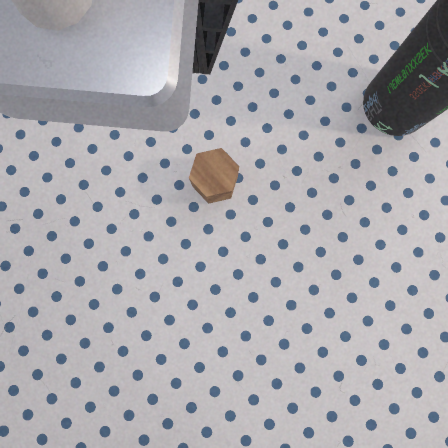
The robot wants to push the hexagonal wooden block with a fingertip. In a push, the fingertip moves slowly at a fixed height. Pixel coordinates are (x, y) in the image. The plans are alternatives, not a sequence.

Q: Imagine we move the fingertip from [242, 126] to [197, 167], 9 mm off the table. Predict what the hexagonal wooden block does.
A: It slides, and turns counterclockwise by about 45° (seen from above).

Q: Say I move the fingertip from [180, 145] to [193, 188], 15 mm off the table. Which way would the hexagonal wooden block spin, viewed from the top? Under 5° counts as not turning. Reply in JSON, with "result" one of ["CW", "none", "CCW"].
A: {"result": "CCW"}

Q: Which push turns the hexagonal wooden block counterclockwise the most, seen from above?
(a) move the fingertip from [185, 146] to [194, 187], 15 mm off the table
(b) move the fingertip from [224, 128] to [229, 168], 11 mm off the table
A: (a)

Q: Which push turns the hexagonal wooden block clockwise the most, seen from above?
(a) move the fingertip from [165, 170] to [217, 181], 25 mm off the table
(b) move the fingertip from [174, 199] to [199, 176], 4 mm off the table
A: (b)

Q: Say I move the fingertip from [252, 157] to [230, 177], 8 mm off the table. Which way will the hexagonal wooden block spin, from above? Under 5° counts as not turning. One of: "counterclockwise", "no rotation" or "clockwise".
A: clockwise

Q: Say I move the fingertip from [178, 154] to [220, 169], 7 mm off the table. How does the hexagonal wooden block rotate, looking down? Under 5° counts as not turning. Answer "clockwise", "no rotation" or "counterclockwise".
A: clockwise

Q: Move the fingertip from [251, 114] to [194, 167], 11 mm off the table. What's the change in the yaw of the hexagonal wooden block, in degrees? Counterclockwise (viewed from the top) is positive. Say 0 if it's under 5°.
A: 48
